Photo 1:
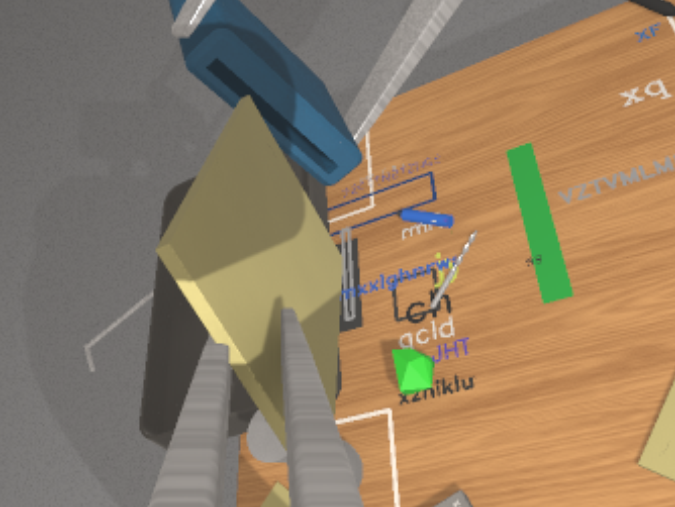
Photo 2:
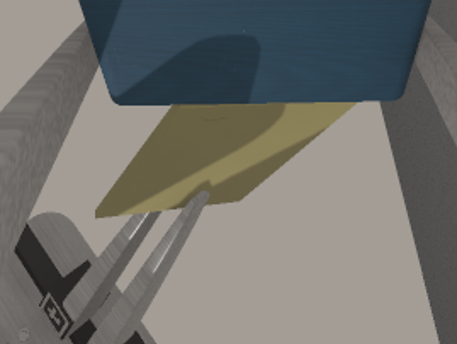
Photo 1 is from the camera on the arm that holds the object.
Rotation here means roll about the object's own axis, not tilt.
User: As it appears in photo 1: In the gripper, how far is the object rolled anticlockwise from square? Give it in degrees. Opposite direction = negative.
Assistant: 30
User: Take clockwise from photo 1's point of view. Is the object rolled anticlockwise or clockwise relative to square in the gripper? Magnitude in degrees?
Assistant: 30° anticlockwise
